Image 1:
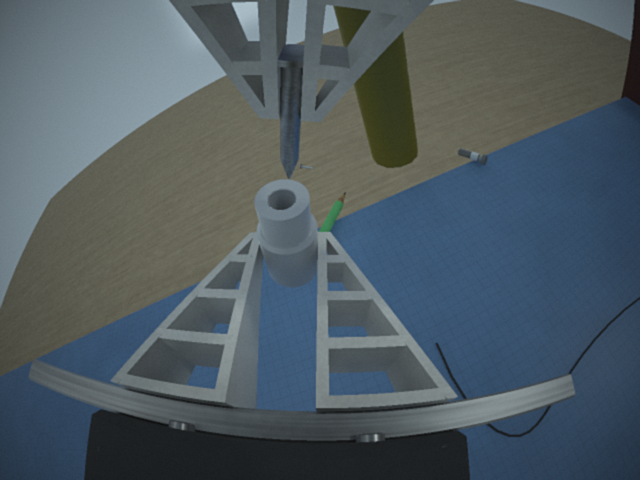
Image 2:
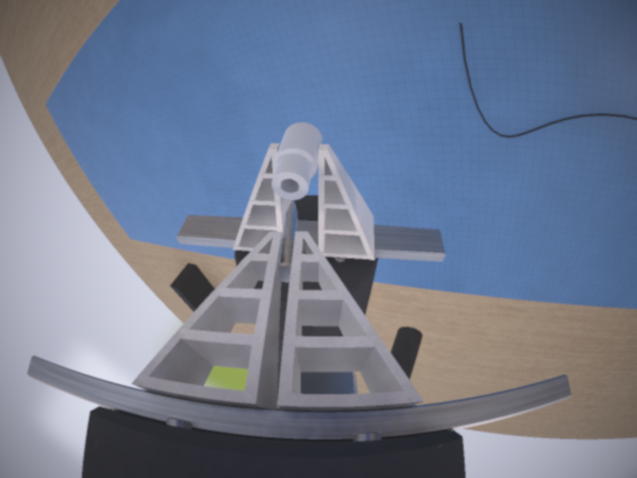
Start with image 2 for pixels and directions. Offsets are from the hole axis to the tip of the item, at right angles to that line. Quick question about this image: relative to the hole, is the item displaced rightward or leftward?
It's displaced rightward.
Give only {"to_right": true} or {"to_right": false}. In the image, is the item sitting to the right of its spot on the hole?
{"to_right": true}
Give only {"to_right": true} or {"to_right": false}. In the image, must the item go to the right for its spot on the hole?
{"to_right": false}
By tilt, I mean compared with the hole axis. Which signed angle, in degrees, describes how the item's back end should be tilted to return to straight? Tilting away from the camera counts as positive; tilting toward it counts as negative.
+2°
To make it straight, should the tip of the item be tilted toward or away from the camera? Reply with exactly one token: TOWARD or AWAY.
TOWARD
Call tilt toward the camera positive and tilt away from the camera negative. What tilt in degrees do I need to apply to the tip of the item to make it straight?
+2°
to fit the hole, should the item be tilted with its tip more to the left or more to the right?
right
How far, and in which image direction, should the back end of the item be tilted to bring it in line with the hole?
6° to the left
